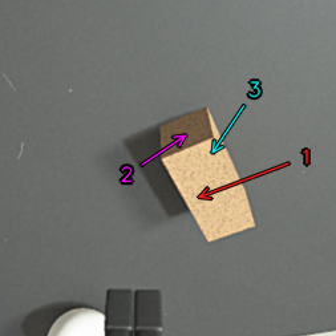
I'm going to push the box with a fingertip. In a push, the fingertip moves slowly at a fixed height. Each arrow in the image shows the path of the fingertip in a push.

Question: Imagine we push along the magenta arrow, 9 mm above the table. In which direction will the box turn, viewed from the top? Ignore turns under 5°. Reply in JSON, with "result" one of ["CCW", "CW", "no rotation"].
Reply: {"result": "CW"}
